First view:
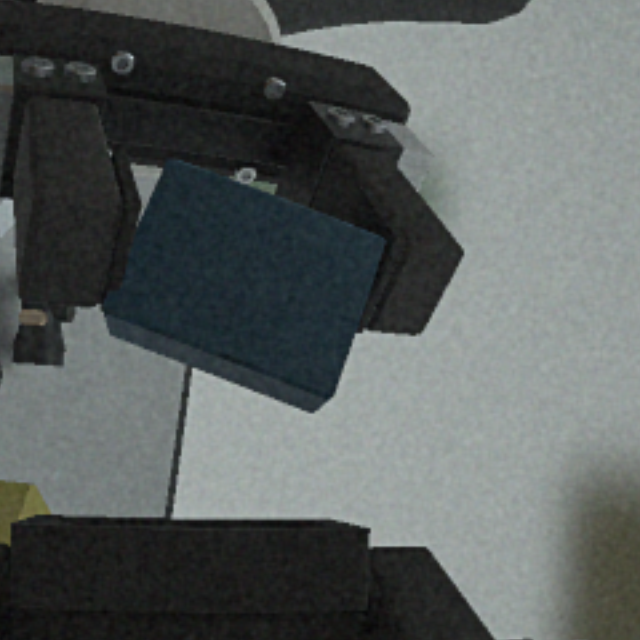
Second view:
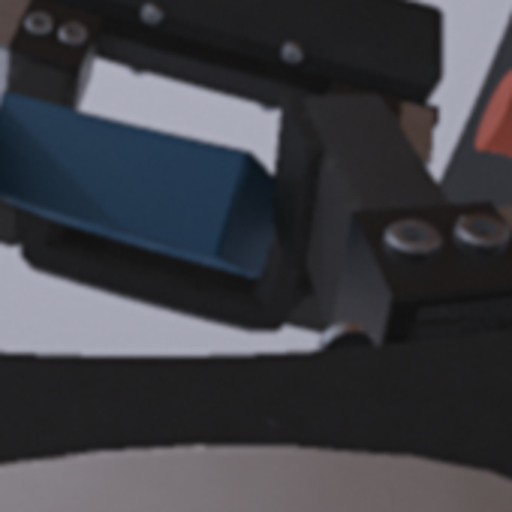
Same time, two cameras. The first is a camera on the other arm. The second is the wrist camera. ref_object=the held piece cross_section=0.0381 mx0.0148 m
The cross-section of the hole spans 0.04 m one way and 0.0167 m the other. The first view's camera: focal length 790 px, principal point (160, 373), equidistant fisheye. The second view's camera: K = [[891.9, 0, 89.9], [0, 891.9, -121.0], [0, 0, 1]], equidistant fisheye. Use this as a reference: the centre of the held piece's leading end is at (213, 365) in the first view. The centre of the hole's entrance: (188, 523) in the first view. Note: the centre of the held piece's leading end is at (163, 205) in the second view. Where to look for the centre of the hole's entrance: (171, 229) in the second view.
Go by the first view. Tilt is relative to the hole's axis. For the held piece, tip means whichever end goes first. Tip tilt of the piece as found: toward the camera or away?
As found, the tip is tilted 6° toward the camera.
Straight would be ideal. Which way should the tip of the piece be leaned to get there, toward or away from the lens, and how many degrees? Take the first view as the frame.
Away from the lens, 6°
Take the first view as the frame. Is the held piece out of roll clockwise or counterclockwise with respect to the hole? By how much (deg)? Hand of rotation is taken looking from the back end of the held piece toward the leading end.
1 degree clockwise
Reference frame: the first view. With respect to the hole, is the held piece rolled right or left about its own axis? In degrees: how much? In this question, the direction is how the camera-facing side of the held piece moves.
1 degree left
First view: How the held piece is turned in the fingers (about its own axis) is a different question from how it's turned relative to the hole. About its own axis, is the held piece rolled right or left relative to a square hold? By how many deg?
18 degrees left
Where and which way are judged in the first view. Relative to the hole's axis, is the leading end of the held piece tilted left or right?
left
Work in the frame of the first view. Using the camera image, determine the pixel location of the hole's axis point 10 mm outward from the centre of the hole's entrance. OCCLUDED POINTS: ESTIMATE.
(189, 460)
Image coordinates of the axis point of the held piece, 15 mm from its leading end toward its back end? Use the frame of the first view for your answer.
(245, 283)
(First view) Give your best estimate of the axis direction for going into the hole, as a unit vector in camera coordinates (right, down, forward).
[-0.02, 0.99, -0.13]
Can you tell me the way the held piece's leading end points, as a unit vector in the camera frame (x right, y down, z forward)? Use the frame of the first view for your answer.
[-0.37, 0.91, -0.19]
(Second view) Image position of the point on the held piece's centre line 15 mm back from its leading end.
(134, 189)
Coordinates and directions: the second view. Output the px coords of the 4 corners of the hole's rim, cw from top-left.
(83, 159), (282, 214), (260, 297), (57, 239)
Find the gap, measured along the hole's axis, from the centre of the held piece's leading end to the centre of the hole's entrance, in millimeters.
25.2
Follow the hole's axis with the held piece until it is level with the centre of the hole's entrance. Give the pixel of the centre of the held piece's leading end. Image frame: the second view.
(153, 224)
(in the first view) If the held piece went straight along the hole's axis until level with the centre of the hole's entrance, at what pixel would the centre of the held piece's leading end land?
(210, 523)
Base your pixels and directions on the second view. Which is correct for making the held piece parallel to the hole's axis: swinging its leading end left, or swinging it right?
left
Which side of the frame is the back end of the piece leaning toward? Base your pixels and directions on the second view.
Left
